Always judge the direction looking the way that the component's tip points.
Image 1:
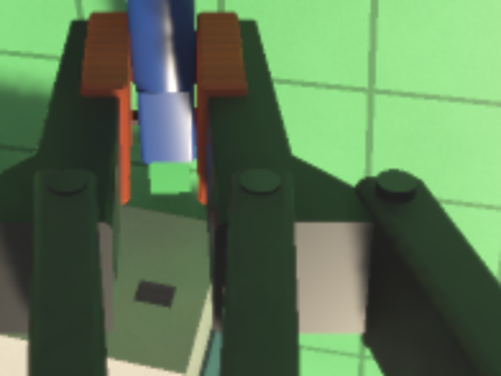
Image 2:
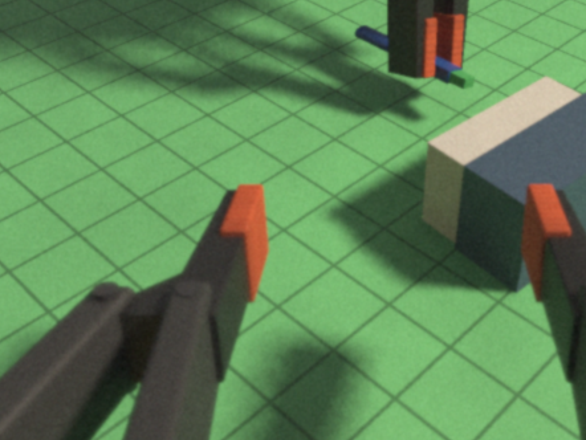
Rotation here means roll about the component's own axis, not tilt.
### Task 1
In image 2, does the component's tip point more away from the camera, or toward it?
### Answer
toward
